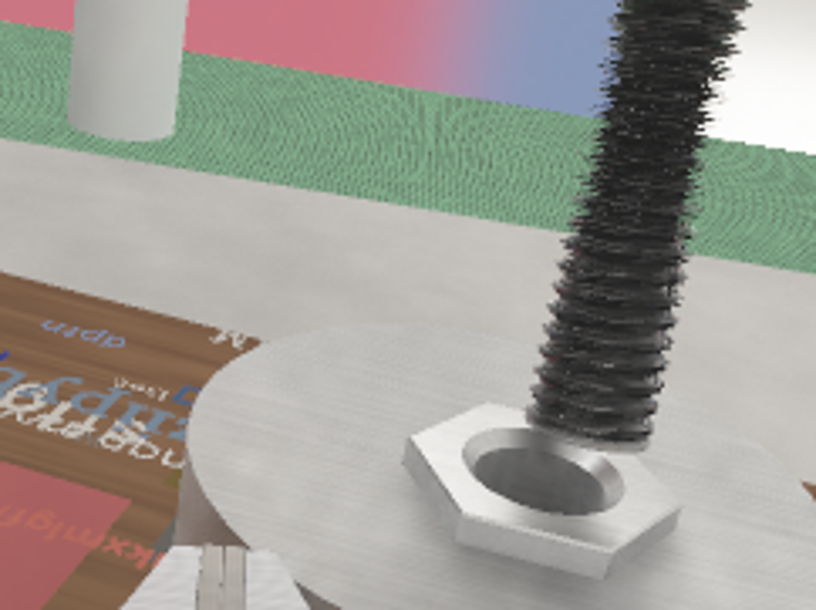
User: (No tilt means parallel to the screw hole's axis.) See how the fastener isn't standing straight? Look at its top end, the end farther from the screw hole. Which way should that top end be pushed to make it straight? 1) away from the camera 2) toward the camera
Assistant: 2

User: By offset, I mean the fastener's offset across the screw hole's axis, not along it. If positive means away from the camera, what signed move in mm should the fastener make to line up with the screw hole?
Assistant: +4.0 mm

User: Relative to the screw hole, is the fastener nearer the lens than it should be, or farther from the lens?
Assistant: Nearer

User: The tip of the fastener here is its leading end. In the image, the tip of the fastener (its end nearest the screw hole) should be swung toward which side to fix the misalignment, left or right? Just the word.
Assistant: left

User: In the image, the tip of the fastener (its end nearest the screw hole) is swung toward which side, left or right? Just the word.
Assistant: right

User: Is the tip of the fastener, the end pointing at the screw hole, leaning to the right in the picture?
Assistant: Yes

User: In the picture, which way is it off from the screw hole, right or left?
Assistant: right

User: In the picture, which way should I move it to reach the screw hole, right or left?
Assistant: left
